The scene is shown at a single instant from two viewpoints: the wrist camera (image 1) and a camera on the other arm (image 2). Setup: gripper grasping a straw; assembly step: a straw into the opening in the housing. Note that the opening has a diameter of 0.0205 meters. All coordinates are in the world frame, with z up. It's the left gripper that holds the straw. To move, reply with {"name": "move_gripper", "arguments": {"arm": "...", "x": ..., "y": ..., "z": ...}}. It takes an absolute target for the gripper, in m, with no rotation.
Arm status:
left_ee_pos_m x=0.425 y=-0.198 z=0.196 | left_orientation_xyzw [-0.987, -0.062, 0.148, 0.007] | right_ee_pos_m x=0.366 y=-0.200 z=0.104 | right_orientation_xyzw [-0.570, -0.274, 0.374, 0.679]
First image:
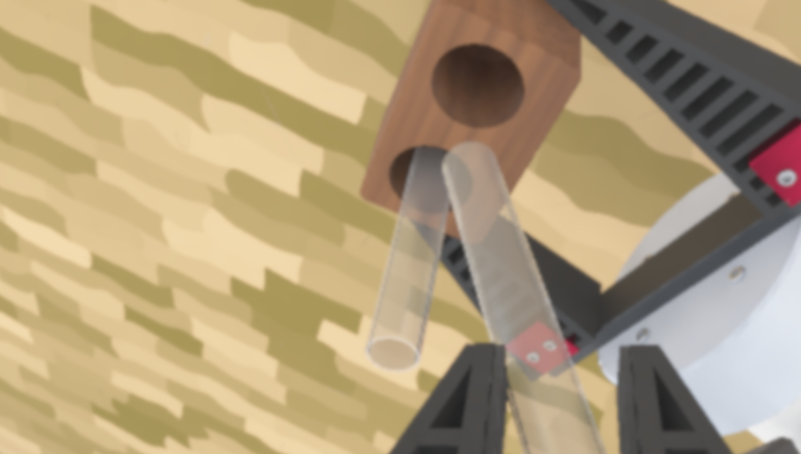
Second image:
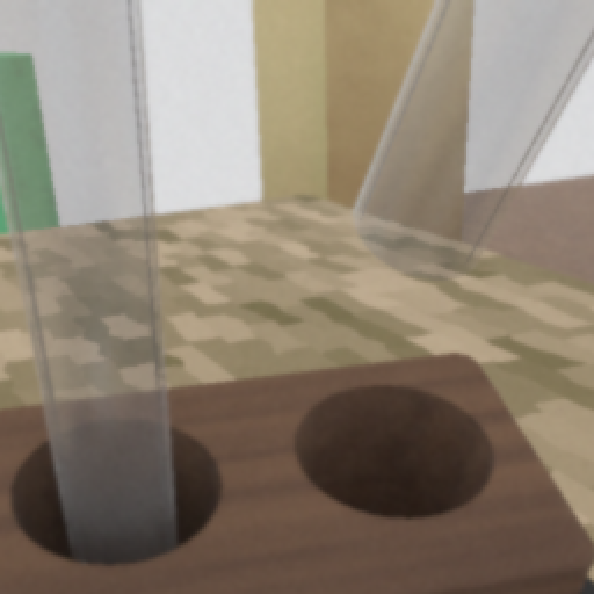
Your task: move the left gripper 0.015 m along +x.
{"name": "move_gripper", "arguments": {"arm": "left", "x": 0.440, "y": -0.198, "z": 0.196}}
